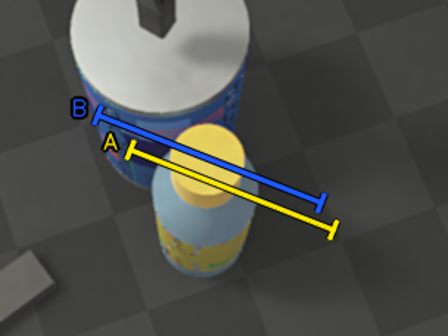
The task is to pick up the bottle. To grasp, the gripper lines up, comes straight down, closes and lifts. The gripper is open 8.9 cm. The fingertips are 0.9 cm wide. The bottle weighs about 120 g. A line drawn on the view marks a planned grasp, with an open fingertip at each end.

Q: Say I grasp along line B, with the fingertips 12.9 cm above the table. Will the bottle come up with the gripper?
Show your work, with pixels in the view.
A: Open fingertips: (97, 115) and (321, 202)
Way in: clear.
Between the pads: nothing. They close 0.7 cm short of it.
Answer: No
